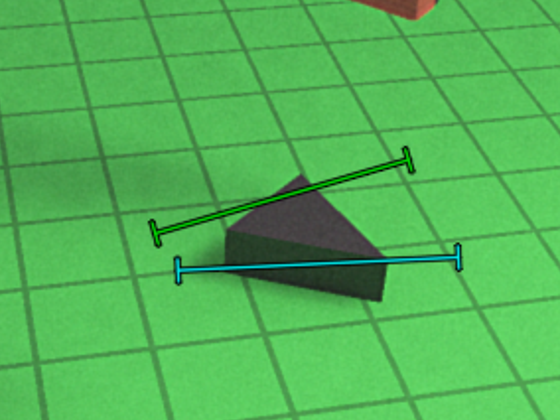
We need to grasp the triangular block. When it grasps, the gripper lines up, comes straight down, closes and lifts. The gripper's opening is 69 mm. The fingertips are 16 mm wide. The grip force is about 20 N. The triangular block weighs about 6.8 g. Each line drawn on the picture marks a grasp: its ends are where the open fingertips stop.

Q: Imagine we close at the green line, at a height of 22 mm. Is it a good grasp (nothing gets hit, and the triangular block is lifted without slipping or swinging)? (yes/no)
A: no
